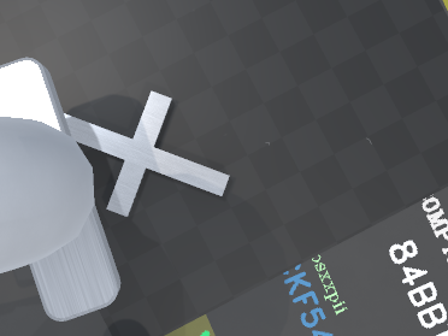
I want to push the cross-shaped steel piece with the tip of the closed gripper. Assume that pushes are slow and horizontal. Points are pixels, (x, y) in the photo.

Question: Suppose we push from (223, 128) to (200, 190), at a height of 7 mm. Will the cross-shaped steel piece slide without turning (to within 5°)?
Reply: No.
